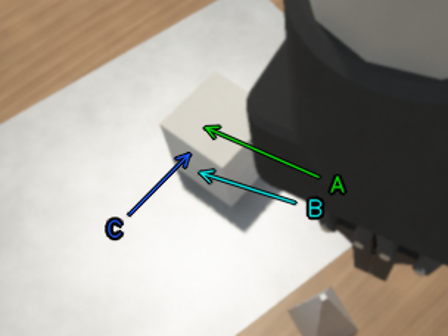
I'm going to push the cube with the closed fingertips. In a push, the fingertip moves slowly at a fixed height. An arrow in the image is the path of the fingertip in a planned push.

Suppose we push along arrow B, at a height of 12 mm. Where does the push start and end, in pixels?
From (294, 202) to (200, 173)

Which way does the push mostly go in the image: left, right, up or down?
left

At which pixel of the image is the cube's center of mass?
(223, 139)

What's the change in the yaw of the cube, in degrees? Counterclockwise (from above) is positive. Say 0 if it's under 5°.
-54
